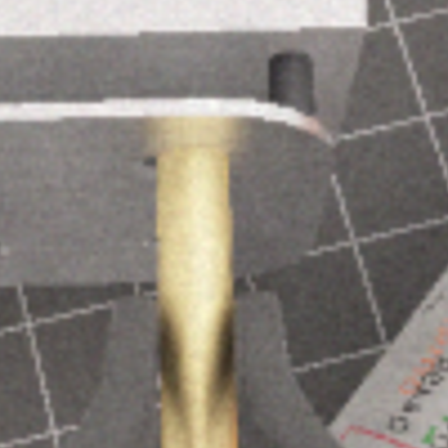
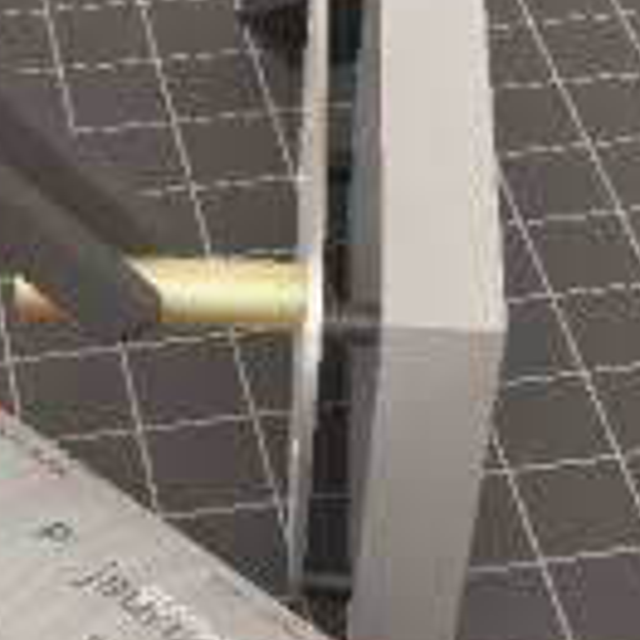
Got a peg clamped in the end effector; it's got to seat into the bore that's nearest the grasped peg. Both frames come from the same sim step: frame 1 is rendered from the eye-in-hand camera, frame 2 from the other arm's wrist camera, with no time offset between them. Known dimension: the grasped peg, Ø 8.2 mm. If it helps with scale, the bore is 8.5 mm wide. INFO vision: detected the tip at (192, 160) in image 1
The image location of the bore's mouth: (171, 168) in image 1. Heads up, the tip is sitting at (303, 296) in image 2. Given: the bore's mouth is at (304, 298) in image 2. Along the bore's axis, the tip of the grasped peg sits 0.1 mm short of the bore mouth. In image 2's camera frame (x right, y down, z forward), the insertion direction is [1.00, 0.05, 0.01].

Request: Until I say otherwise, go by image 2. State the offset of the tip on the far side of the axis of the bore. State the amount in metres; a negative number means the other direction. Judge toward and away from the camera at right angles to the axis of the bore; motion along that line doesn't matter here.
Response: -0.0035
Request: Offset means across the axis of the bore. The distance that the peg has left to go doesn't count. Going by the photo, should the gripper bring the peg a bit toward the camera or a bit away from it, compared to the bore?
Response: A bit away from the camera, 3.5 mm.
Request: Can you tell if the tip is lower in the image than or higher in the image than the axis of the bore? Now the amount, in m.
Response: Higher, 0.0001 m
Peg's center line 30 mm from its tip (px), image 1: (198, 419)
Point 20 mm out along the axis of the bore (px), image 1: (174, 334)
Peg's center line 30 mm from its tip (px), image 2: (60, 285)
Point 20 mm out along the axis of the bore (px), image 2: (144, 290)
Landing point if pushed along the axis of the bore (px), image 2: (304, 297)
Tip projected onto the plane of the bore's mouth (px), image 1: (192, 159)
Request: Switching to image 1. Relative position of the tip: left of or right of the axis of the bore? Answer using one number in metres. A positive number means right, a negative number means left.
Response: 0.0024
